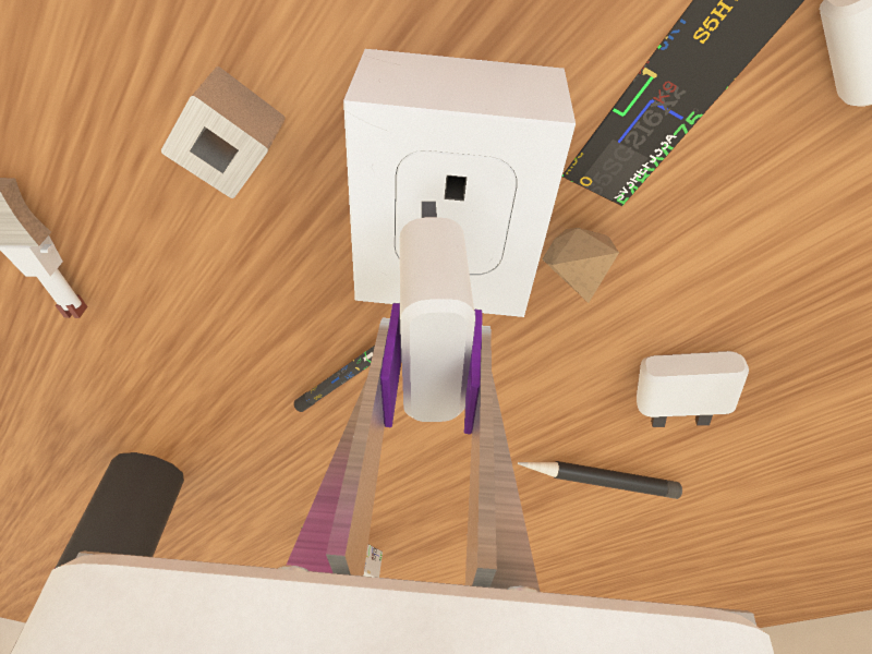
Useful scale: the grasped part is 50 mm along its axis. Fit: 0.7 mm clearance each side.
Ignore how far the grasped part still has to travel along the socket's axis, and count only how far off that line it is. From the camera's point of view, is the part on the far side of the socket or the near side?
The far side
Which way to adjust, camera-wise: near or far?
Near.
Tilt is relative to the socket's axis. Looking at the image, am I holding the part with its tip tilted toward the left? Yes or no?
Yes
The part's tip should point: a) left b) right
b
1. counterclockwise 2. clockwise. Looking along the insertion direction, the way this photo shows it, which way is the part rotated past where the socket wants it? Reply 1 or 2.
1
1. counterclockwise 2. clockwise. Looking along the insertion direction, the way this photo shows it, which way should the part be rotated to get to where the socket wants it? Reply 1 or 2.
2
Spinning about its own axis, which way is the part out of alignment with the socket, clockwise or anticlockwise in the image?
It's out anticlockwise.
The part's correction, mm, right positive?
6.6 mm
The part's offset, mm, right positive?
-6.6 mm
